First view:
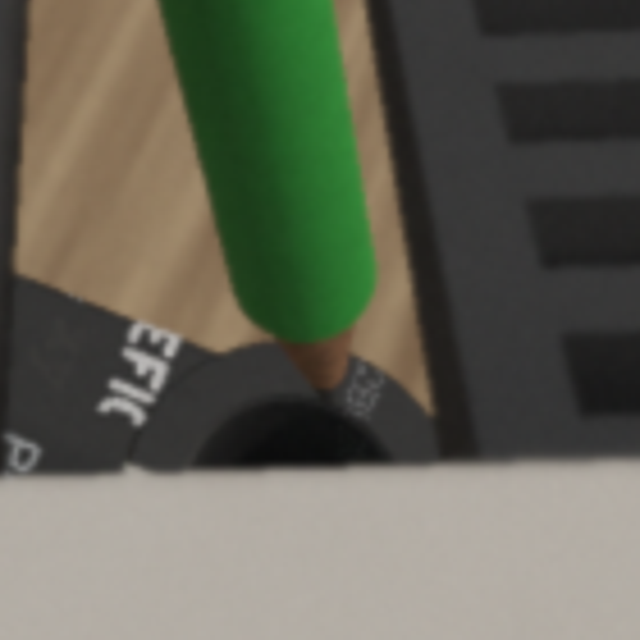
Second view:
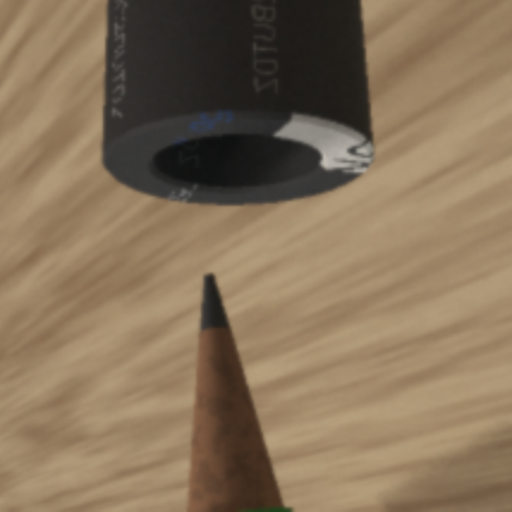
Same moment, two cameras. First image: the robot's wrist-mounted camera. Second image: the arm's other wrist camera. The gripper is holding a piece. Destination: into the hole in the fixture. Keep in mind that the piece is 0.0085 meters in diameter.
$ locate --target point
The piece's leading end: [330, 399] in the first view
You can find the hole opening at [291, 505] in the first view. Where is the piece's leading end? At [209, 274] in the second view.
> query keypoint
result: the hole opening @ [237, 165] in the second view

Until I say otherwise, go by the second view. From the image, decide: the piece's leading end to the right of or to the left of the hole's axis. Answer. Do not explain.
Left
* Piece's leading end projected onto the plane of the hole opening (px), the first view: [328, 443]
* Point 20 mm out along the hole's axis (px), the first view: [291, 383]
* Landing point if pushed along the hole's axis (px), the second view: [207, 181]
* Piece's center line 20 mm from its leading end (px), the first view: [297, 247]
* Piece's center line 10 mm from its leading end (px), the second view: [224, 410]
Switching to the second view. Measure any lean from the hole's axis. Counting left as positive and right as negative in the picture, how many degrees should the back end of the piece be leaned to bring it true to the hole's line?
6°
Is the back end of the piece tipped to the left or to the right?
right
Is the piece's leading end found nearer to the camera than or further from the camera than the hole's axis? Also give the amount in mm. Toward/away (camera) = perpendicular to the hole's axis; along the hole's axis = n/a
Further, 4.0 mm
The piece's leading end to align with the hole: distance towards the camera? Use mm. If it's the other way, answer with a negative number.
+4.0
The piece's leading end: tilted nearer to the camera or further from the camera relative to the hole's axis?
Nearer
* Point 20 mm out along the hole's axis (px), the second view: [244, 438]
